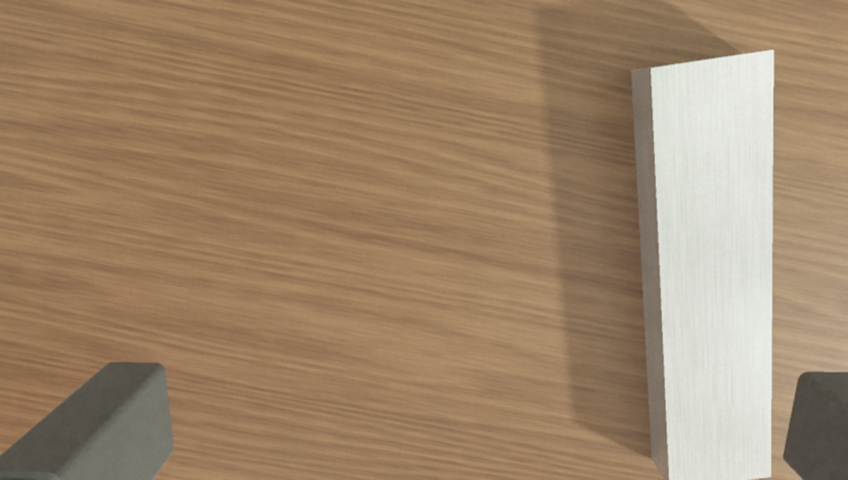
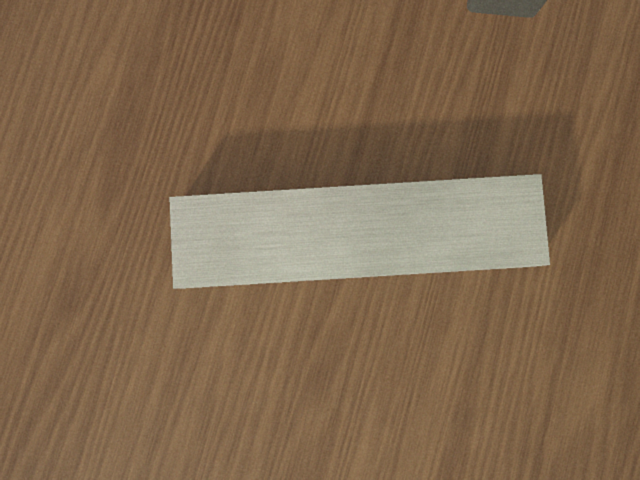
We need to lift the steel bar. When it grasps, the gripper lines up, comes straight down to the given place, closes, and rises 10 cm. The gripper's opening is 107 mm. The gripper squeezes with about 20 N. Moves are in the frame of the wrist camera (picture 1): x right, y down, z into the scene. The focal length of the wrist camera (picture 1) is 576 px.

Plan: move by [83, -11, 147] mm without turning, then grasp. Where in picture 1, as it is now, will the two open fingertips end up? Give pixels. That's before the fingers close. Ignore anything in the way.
[515, 282] and [766, 286]

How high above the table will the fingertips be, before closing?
8 mm

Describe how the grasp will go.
It's held firmly, and lifts cleanly.

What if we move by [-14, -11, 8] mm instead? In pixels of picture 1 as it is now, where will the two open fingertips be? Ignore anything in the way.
[112, 338] and [684, 346]
